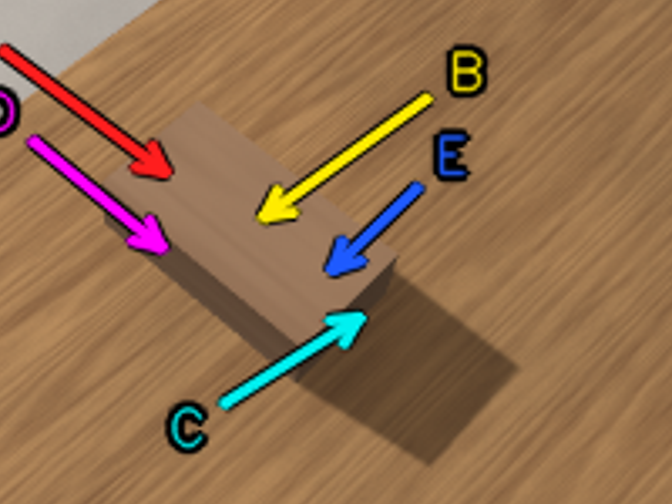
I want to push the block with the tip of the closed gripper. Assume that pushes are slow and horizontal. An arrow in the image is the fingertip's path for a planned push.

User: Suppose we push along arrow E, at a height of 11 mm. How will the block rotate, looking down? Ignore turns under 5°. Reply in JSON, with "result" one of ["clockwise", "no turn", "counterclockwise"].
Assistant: {"result": "clockwise"}
